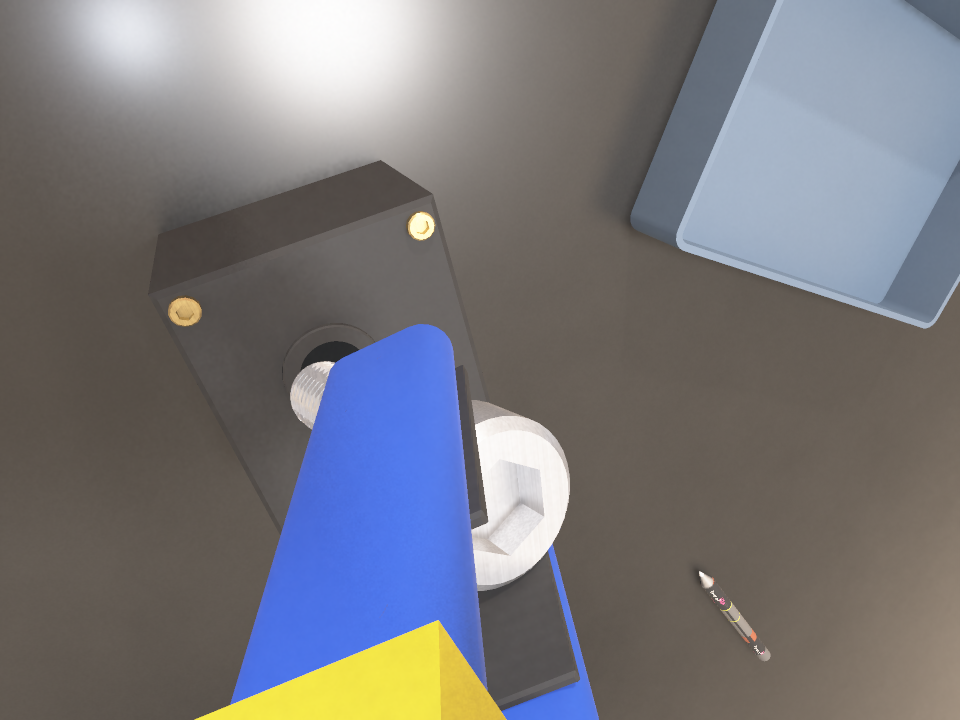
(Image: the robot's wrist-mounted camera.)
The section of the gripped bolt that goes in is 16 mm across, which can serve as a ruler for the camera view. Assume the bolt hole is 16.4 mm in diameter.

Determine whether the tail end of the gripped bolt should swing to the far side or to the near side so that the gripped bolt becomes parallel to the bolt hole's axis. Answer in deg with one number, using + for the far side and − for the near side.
+11
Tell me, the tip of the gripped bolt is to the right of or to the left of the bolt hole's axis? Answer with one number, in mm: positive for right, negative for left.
-4.5
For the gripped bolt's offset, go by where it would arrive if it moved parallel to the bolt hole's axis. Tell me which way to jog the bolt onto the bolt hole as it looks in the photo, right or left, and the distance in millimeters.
Right, 4.5 millimeters
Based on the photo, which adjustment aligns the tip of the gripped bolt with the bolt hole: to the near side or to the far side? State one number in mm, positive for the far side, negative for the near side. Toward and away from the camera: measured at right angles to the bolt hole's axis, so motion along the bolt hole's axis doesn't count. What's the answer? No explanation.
-0.1
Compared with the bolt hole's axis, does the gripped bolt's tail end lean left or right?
right
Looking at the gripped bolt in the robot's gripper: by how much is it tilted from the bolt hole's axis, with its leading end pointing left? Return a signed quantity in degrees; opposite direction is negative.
+13
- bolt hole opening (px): x=334, y=371
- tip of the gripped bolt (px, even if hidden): x=322, y=393
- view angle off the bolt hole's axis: 27°
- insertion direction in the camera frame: [-0.37, -0.41, 0.84]
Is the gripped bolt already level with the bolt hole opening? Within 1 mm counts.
no
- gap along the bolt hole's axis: 7.9 mm
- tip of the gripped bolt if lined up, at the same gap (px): x=340, y=386
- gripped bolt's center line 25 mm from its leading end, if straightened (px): x=342, y=449
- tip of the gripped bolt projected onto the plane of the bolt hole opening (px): x=317, y=378
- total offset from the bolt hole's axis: 4.5 mm
